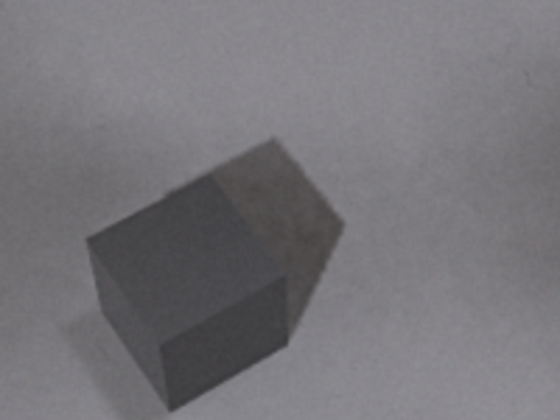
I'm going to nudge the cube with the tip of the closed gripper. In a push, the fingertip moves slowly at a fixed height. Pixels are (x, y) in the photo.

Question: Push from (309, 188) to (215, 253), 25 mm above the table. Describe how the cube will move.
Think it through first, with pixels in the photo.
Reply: In the photo, it goes mostly left.
The center of mass is at (190, 294). Projected to the push's height, it's at (187, 269).
The push's line passes through the center of mass.
Pushing left, through the center of mass, slides it with almost no turn.
Answer: It slides along with almost no turn.
